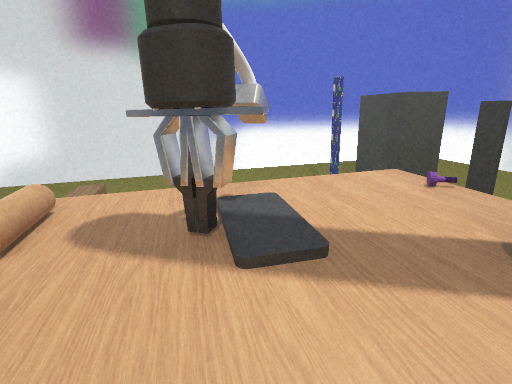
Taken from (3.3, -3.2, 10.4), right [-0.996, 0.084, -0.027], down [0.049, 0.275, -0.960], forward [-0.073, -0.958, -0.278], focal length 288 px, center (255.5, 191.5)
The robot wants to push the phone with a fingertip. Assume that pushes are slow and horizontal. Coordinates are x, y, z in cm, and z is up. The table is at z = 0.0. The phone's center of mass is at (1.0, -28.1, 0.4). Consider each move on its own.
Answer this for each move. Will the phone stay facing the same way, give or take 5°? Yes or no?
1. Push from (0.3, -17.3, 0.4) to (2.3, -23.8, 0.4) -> No
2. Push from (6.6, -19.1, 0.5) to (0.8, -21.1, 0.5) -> No
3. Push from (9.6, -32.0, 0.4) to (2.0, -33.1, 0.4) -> No
